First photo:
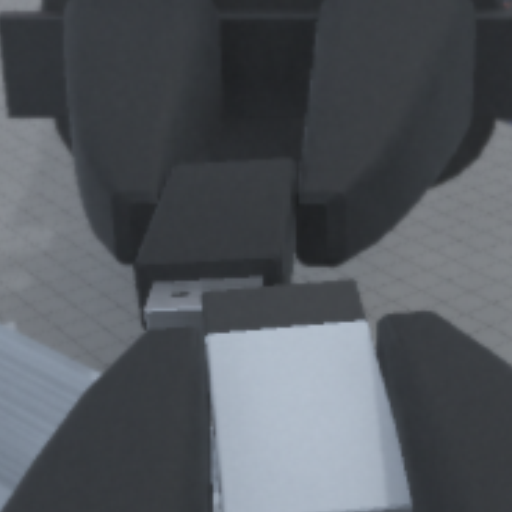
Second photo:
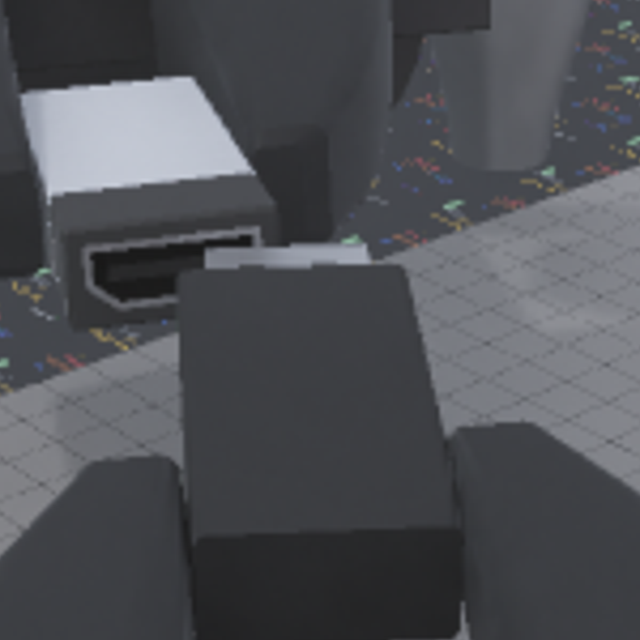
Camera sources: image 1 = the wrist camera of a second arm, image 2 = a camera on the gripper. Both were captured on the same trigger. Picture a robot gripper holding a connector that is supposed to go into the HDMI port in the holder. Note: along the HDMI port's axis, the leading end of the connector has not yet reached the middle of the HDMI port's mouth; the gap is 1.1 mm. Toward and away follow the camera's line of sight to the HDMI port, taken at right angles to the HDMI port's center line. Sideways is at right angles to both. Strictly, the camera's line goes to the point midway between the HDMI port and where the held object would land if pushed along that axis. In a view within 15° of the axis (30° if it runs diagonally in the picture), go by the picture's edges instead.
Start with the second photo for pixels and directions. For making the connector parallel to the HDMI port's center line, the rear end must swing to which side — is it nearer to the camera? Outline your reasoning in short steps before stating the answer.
Tip at (285, 268)
30 mm back along its center line: (309, 447)
If it were straight, that would be at (364, 398)
The difference has a component of 20.2 px further from the camera
At about 11.88 px/mm, that's 20.2 / 11.88 = 1.7 mm
Its rear end leans asin(1.7 / 30) = 3° that way, so its tip points nearer to the camera
Final answer: yes
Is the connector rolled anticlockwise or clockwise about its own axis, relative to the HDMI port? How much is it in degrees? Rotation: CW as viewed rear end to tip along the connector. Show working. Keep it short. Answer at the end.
Across its tip, its midline runs from (204, 271) to (365, 266)
Matched to the HDMI port, that would run from (205, 273) to (365, 263)
So it's rolled about 2° clockwise
Final answer: clockwise, 2°
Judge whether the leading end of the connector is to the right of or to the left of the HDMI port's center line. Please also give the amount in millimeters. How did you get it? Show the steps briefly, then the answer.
Tip at (285, 268), HDMI port at (174, 269)
Gap along the axis ≈ 1.1 mm
Pushed straight in, it lands at (282, 264)
Its miss has a component of 97.4 px to the right
Scale that way ≈ 11.49 px/mm
Offset = 97.4 / 11.49 = 8.5 mm
Final answer: right, 8.5 mm
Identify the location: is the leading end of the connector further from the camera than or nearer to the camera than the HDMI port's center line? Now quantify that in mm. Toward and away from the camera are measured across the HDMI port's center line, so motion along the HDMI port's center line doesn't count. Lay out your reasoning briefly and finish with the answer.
The second photo: tip at (285, 268), HDMI port at (174, 269)
The first photo: tip at (202, 323), HDMI port at (280, 316)
Let g be the gap along the axis, d the offset away from the second photo's camera, and s the offset to the right in the second photo
s ≈ 8.5 mm
In the second photo it looks 4.0 mm out along the axis: 0.36 g + 0.93 d - 0.06 s = 4.0
In the first photo it looks 0.8 mm out along the axis: 0.52 g - 0.75 d + 0.41 s = 0.8
Solving: g = 1.2 mm, d = 4.4 mm
Final answer: further, 4.4 mm
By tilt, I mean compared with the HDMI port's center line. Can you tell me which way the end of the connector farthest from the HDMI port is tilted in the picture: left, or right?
Left
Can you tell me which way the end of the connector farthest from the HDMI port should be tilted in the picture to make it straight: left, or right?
Right
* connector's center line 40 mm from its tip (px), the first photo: (231, 211)
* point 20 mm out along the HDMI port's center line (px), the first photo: (266, 240)
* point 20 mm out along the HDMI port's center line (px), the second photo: (214, 352)
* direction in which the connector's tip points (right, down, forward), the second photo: [-0.10, -0.57, 0.81]
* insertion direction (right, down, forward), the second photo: [-0.24, -0.45, 0.86]
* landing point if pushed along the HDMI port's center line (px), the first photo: (203, 328)
